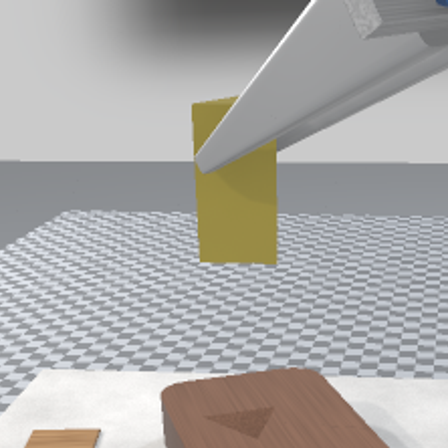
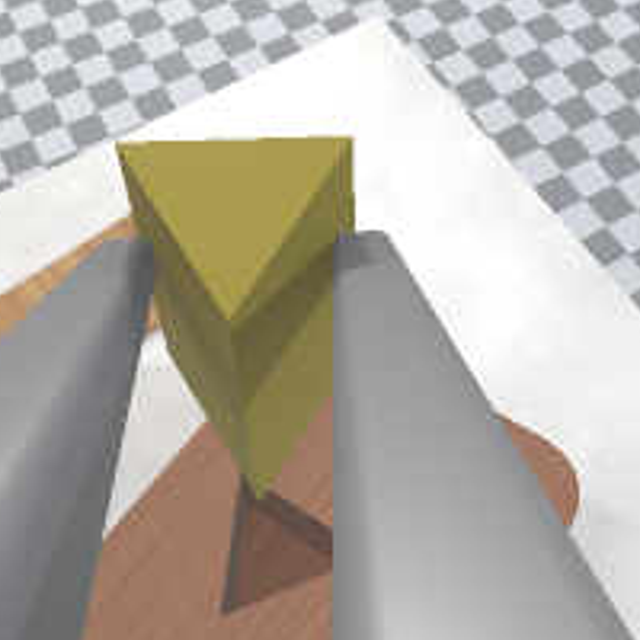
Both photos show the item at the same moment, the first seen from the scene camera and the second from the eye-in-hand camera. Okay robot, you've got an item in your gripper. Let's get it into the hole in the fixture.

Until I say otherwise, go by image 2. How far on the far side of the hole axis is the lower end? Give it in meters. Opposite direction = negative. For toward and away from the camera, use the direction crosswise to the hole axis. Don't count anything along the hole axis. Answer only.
-0.001
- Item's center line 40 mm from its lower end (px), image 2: (237, 239)
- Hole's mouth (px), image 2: (277, 546)
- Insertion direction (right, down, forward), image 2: [0.07, 0.69, 0.72]
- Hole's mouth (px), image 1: (245, 420)
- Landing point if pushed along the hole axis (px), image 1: (247, 420)
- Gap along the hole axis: 0.060 m
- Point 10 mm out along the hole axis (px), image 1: (244, 395)
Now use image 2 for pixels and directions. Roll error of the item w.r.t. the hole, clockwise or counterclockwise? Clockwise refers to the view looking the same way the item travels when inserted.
Counterclockwise
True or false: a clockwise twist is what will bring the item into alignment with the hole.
True
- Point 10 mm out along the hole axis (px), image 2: (274, 526)
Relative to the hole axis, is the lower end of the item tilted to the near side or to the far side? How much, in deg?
Far side, 1°
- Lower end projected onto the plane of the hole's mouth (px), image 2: (282, 549)
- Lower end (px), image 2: (260, 400)
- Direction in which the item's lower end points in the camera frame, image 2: [0.07, 0.69, 0.72]
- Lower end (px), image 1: (241, 257)
